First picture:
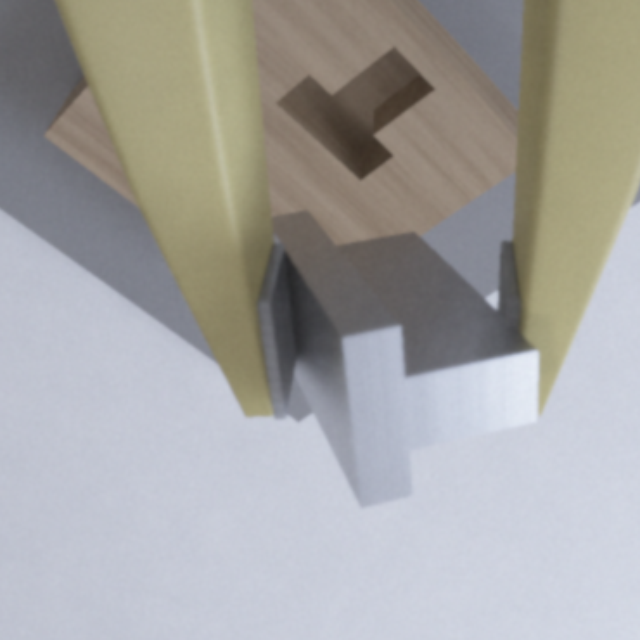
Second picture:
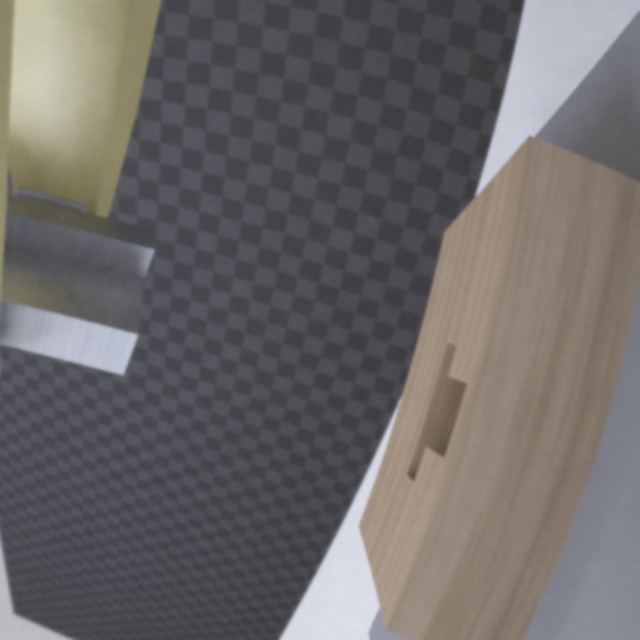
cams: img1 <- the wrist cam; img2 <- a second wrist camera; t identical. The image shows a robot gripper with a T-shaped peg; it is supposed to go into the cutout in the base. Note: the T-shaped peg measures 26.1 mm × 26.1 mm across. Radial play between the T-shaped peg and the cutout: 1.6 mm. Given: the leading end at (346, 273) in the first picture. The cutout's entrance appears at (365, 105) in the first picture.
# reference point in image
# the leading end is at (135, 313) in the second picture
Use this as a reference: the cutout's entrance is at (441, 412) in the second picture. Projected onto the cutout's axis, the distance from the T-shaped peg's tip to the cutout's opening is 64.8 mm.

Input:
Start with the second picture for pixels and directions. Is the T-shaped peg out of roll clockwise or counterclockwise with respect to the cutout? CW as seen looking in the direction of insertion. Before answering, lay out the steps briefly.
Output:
Across its leading end, its midline runs from (120, 357) to (152, 265)
Matched to the cutout, that would run from (120, 373) to (151, 254)
So it's rolled about 39° clockwise
So: clockwise
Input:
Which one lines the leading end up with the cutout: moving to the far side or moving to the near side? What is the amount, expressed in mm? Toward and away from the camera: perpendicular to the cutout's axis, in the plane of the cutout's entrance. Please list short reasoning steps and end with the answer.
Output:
The second picture: leading end at (135, 313), cutout at (441, 412)
The first picture: leading end at (346, 273), cutout at (365, 105)
Let g be the gap along the axis, d the offset away from the second picture's camera, and s the offset downward in the second picture
s ≈ -0.2 mm
In the second picture it looks 64.3 mm out along the axis: 0.98 g + 0.2 d = 64.3
In the first picture it looks -3.2 mm across the axis (right is positive): -0.75 d + 0.66 s = -3.2
Solving: g = 64.8 mm, d = 4.1 mm
So: near side, 4.1 mm
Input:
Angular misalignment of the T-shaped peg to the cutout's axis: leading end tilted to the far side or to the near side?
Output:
far side
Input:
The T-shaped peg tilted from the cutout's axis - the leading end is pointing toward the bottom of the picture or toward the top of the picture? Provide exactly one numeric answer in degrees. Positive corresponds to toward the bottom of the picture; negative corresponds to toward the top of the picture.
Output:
0
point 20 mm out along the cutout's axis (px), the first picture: (365, 144)
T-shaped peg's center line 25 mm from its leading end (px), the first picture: (389, 329)
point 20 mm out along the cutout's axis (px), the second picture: (345, 379)
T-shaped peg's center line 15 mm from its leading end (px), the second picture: (66, 295)
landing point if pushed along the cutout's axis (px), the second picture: (437, 410)
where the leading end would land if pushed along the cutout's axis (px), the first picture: (351, 115)
